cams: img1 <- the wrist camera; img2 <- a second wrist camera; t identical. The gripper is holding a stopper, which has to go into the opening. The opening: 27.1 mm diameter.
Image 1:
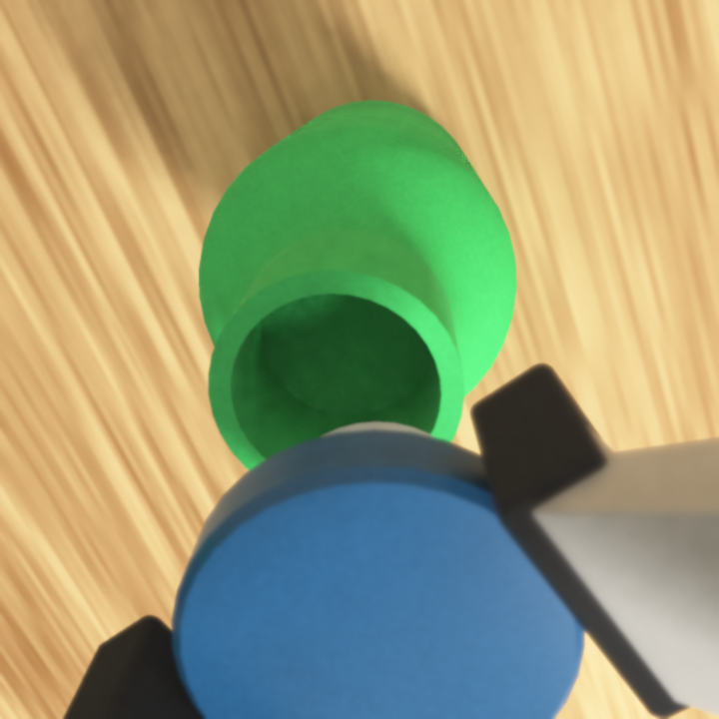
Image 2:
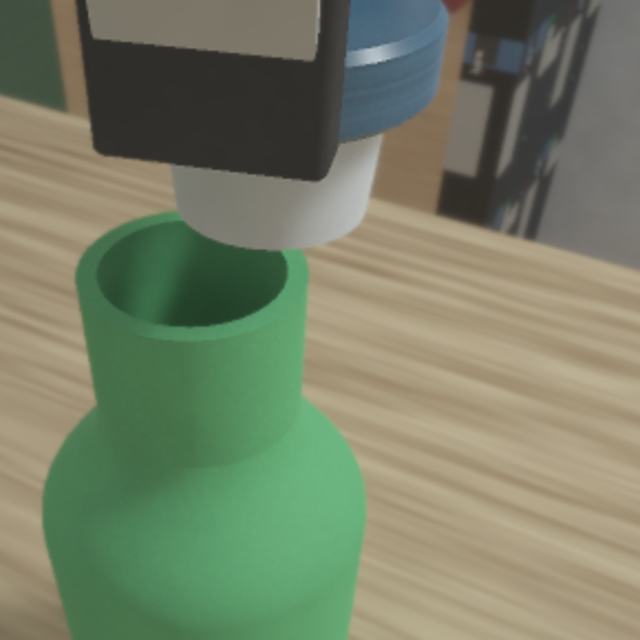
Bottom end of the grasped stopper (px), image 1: [377, 514]
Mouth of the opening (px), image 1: [335, 395]
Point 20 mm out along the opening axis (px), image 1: [319, 474]
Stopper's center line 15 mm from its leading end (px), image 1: [377, 597]
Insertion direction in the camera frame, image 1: [0.05, -0.38, 0.92]
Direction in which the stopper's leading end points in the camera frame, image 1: [0.02, -0.36, 0.93]
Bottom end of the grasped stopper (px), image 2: [271, 201]
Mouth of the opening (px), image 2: [192, 269]
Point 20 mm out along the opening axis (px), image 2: [184, 127]
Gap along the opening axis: 12.3 mm
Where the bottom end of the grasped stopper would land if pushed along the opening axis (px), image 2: [269, 285]
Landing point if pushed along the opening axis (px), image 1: [380, 463]

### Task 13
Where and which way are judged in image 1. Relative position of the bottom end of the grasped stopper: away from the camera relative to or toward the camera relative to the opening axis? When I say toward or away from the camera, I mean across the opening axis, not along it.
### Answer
Away

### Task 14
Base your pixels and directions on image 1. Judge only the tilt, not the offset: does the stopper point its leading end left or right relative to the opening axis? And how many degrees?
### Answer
2 degrees left

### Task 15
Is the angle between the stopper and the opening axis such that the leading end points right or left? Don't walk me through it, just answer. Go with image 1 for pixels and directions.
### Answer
Left

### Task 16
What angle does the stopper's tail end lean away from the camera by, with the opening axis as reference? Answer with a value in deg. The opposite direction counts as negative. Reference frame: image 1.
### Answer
-1
